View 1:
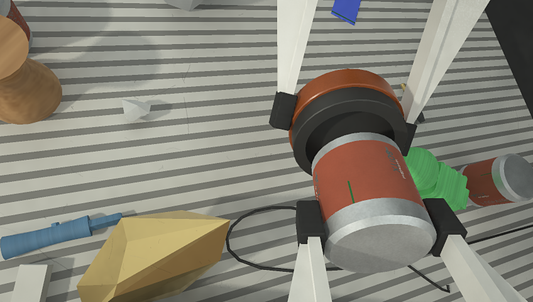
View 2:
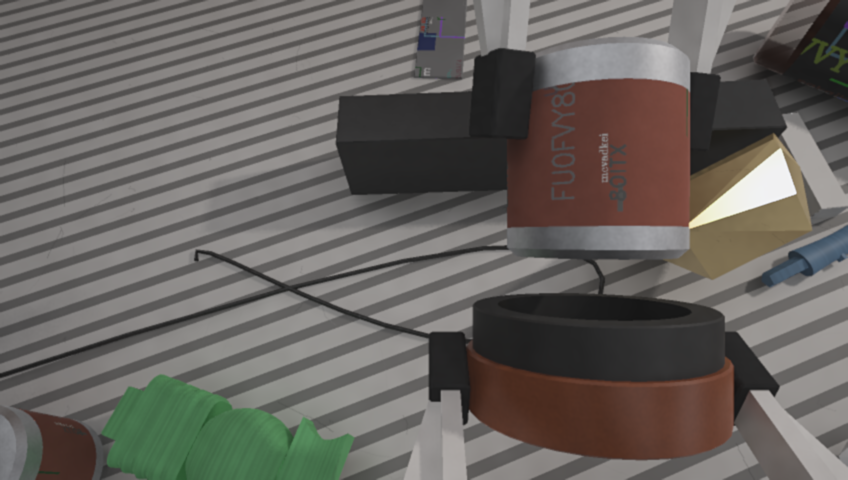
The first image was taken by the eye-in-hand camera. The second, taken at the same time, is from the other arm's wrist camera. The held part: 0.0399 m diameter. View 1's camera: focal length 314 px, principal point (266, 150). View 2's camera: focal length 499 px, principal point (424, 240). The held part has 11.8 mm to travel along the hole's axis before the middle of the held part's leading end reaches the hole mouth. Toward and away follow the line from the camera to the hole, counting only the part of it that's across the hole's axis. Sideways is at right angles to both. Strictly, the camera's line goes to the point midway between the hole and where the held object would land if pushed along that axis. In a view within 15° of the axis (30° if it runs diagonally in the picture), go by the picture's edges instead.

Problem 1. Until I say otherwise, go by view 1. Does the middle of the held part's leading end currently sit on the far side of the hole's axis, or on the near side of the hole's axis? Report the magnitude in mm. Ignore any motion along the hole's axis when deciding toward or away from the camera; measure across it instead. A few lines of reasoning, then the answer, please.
View 1: leading end at (354, 162), hole at (349, 146)
View 2: leading end at (593, 256), hole at (589, 305)
Let g be the gap along the axis, d the offset away from view 1's camera, and s the offset to the right in view 1
s ≈ 0.3 mm
In view 1 it looks 7.6 mm out along the axis: 0.72 g + 0.7 d = 7.6
In view 2 it looks 11.6 mm out along the axis: 0.99 g + 0.07 d - 0.11 s = 11.6
Solving: g = 11.8 mm, d = -1.3 mm
=> Near side, 1.3 mm
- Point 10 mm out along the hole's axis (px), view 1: (353, 161)
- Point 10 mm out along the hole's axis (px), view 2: (589, 263)
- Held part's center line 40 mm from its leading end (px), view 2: (593, 85)
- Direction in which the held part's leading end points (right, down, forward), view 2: [0.00, 1.00, 0.01]
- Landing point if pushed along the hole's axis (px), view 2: (593, 306)
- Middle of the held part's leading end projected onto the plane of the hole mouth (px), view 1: (349, 144)
